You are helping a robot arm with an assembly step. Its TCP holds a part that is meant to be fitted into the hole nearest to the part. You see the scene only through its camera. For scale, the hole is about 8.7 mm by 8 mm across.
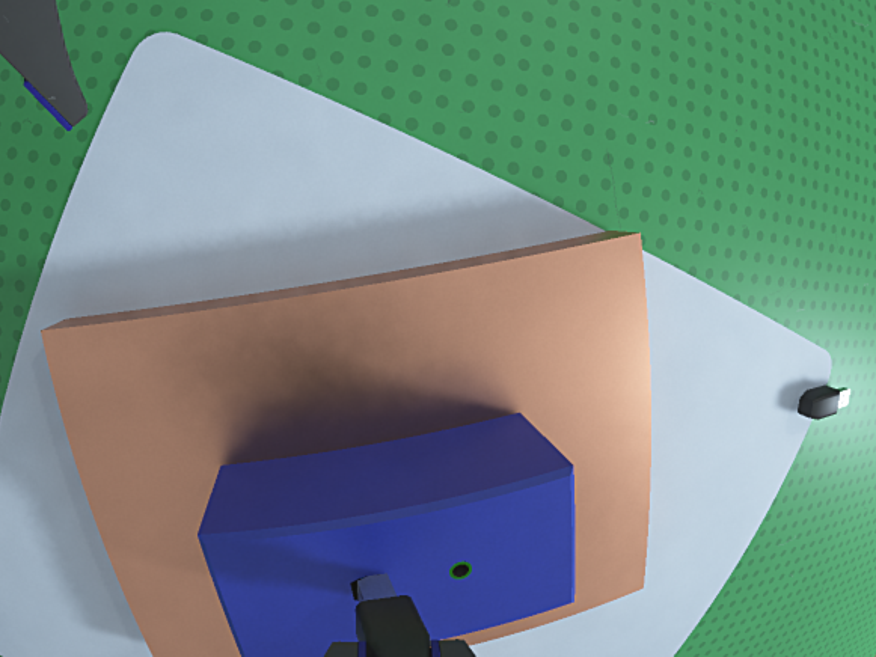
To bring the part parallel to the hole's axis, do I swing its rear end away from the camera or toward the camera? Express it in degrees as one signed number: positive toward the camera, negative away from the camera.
0
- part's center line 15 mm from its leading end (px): (386,624)
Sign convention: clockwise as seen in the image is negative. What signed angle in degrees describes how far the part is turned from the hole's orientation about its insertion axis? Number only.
-8
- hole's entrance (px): (368,589)
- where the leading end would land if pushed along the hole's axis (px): (371,585)
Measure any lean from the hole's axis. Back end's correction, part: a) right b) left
b
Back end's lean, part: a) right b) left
a
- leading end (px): (372,586)
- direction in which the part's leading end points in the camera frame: [-0.20, 0.02, 0.98]
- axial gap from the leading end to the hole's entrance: 0.6 mm
